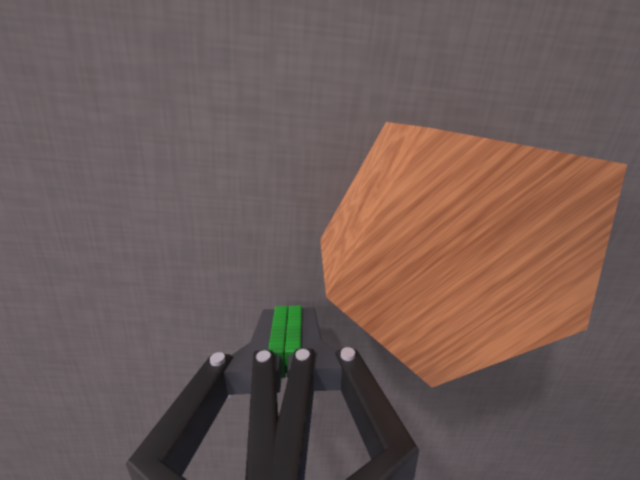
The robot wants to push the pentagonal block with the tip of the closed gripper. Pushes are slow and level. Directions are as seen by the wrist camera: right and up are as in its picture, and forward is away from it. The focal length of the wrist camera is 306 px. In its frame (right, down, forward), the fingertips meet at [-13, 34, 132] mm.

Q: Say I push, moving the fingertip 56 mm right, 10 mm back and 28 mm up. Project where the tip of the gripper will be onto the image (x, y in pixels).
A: [427, 252]

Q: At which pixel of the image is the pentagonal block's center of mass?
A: [446, 244]

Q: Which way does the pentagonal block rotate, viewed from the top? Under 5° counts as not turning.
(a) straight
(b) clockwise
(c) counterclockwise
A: c

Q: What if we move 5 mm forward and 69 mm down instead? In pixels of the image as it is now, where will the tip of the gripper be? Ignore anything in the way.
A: [290, 470]

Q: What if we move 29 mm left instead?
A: [221, 318]

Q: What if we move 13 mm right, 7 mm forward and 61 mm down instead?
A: [318, 447]
